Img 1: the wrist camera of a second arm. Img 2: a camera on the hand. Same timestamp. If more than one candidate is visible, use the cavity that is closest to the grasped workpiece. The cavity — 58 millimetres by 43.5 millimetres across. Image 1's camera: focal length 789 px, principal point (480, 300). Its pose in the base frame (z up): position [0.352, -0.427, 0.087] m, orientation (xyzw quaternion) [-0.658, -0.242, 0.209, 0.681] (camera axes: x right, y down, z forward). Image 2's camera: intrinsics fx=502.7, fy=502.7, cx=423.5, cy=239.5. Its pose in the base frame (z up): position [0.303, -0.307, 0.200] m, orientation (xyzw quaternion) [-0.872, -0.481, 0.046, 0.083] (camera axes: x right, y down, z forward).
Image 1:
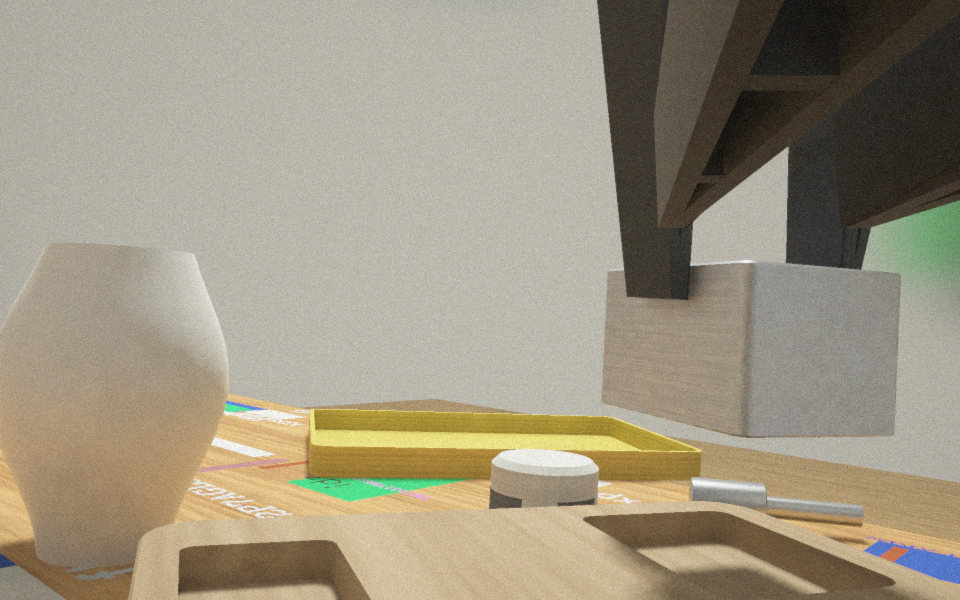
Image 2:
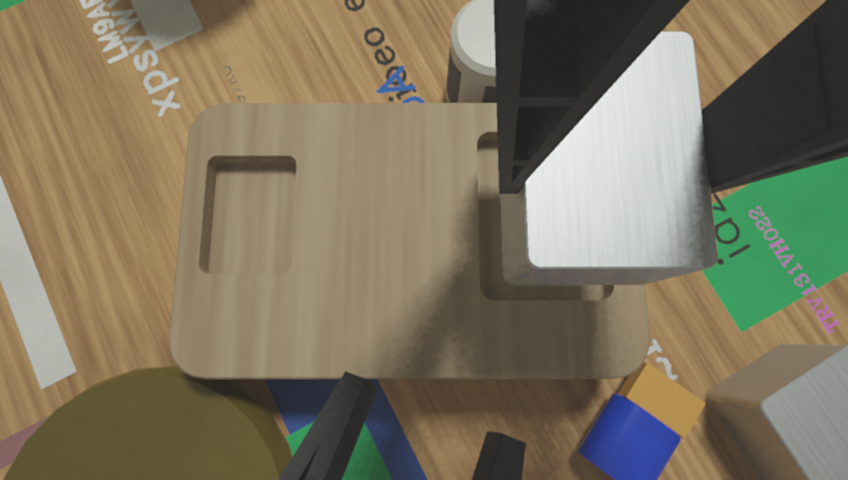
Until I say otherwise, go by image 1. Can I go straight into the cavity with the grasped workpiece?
Yes. It's lined up and straight, so slide it straight in.
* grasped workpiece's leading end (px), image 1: (733, 417)
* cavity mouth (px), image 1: (723, 546)
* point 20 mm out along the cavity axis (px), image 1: (727, 456)
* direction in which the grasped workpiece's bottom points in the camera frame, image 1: [-0.05, 1.00, -0.02]
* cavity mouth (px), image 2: (543, 213)
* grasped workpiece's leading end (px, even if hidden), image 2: (570, 188)
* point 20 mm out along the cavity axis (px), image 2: (559, 196)
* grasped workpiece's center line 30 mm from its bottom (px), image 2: (609, 148)
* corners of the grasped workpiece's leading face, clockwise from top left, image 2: (498, 100), (632, 100), (648, 283), (504, 283)
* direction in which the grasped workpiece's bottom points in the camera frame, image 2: [0.00, 0.19, 0.98]
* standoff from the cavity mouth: 28.8 mm
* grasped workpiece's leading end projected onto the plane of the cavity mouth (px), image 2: (546, 213)
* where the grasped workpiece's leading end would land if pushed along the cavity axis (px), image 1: (726, 546)

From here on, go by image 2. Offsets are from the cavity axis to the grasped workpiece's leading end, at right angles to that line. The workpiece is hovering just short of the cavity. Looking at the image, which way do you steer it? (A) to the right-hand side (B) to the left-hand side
B

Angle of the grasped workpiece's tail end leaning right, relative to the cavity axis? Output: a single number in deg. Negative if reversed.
0

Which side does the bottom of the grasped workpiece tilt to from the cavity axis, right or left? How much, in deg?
0 degrees
